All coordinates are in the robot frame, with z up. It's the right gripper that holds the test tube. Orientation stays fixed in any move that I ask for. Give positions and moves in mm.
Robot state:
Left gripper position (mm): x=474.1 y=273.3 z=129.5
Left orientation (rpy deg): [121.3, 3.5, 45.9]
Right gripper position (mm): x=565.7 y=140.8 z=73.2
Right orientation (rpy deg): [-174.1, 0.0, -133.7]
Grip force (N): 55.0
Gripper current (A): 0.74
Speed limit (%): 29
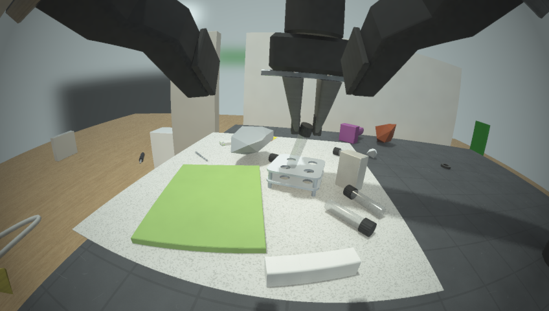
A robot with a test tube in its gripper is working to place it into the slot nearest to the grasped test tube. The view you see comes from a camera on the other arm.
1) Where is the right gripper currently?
x=565.7 y=140.8 z=73.2
